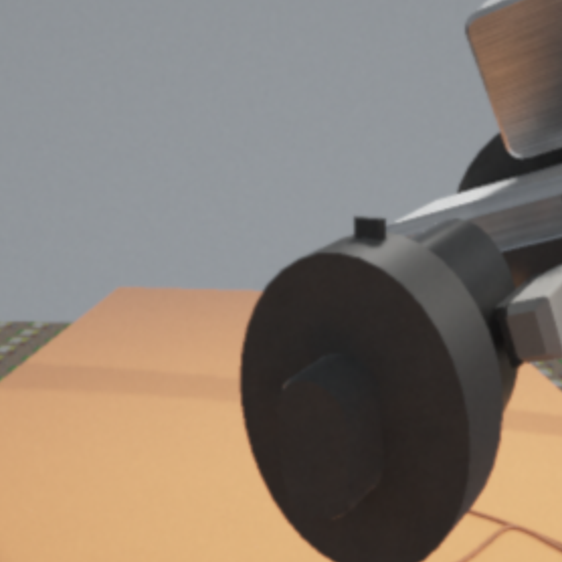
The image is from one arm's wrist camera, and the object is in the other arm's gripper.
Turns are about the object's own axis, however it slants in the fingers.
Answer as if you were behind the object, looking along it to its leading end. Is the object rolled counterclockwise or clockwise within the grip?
Counterclockwise
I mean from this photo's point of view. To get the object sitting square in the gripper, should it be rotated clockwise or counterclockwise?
Counterclockwise
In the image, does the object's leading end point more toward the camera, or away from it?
Toward
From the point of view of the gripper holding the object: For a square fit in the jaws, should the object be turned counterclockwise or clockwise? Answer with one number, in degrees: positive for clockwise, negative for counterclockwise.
18
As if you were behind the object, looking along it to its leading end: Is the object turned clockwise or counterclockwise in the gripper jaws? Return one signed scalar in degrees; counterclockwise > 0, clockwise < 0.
18
